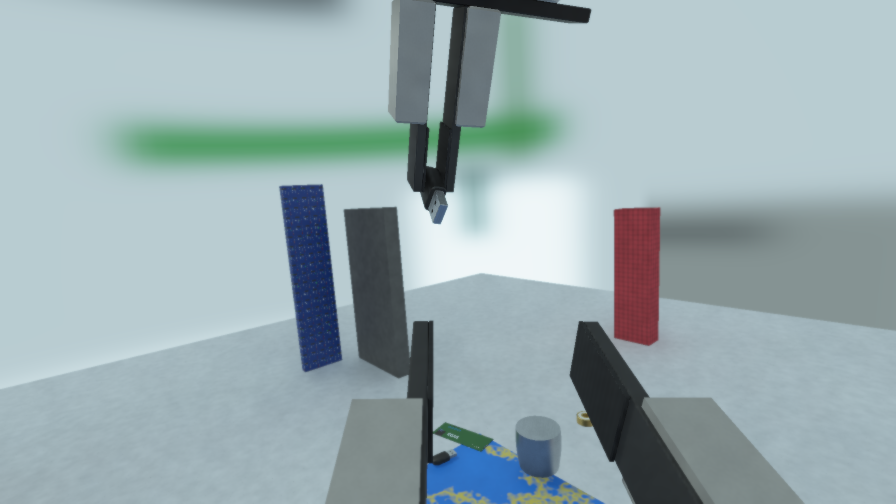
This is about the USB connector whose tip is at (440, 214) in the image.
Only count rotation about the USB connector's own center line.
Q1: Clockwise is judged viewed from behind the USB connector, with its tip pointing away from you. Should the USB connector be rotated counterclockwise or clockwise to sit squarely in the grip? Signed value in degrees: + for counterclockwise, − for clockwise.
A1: -9.1
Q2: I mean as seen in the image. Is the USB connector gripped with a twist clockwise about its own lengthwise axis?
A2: Yes
